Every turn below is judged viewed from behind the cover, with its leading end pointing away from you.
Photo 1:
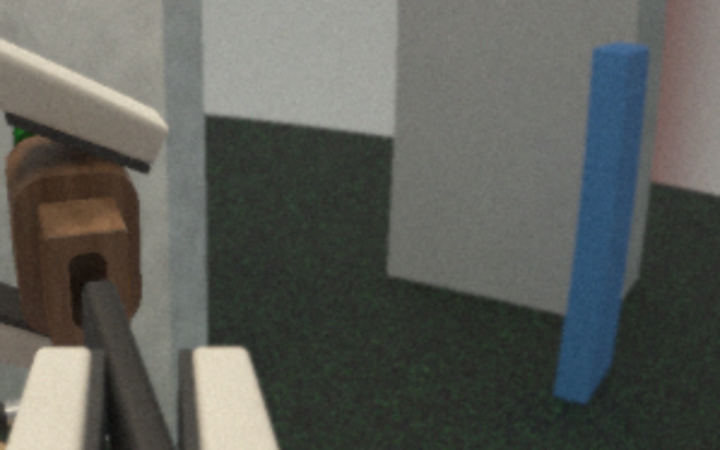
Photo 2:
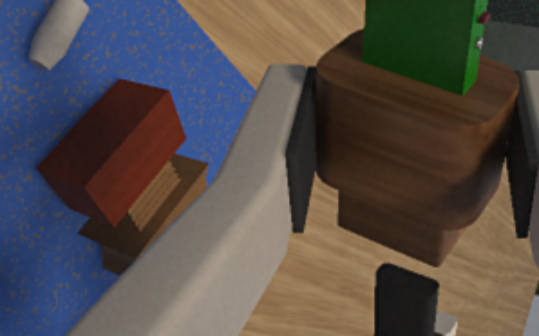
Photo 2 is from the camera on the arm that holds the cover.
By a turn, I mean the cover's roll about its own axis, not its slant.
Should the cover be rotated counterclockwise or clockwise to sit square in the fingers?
Counterclockwise
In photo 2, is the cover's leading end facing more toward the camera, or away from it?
Away
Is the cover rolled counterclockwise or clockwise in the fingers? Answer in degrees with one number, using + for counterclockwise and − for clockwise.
-26.2
